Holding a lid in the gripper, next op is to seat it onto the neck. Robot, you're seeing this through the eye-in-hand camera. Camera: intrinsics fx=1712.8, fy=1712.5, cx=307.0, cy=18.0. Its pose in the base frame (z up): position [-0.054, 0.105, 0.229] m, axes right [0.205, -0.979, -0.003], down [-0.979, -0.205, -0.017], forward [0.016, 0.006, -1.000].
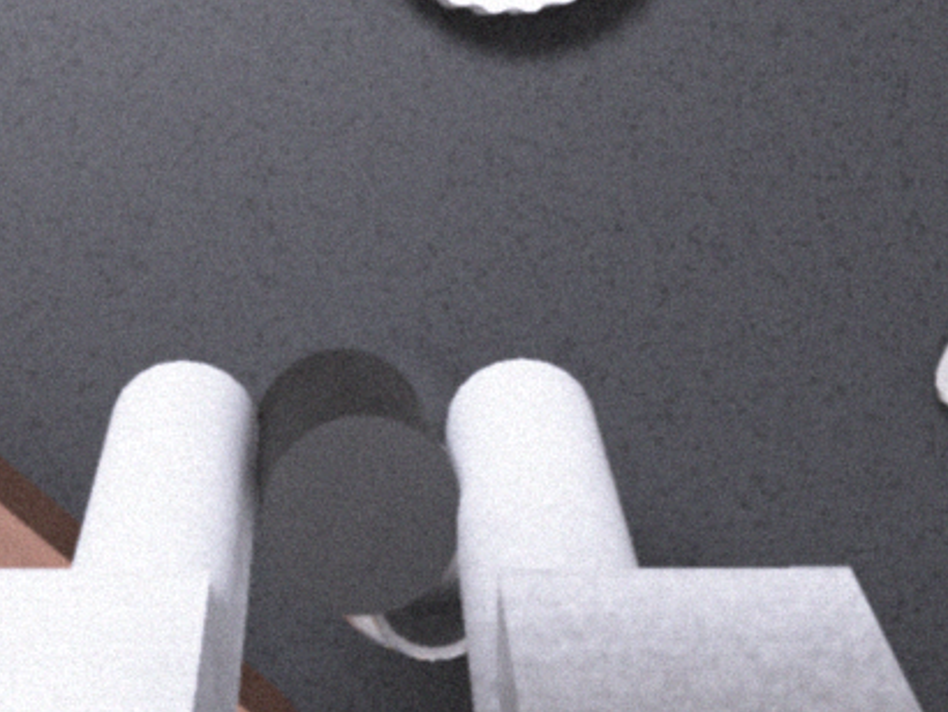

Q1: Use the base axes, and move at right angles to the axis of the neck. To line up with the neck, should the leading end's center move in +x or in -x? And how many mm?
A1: 14 mm -x

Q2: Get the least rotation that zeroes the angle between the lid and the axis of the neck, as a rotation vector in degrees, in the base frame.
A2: [-4, 2, 0]

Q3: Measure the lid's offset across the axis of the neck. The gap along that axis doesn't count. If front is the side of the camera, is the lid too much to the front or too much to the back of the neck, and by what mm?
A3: Too much to the front, 18 mm.

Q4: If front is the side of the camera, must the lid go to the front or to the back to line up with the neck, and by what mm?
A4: To the back, 18 mm.

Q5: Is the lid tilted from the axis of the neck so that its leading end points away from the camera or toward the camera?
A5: Toward

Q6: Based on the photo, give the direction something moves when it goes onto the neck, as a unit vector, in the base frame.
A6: [0.00, 0.00, -1.00]

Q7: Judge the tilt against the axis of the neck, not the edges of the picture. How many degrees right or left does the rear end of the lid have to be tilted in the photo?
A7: 3° left.

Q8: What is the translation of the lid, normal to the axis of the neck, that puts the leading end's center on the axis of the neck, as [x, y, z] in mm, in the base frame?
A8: [-14.2, -12.6, 0.0]

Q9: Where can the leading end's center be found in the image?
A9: [340, 433]

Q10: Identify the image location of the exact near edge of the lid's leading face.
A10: [326, 349]

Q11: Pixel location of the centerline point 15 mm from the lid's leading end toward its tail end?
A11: [353, 480]

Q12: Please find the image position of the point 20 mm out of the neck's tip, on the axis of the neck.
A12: [449, 664]

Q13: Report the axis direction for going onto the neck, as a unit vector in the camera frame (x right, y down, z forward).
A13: [0.00, 0.02, 1.00]

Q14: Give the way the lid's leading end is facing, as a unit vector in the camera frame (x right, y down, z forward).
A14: [-0.06, -0.04, 1.00]

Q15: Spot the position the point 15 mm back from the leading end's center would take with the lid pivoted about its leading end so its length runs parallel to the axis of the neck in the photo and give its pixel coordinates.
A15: [342, 471]

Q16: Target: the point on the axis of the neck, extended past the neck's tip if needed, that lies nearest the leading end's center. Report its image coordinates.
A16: [435, 601]
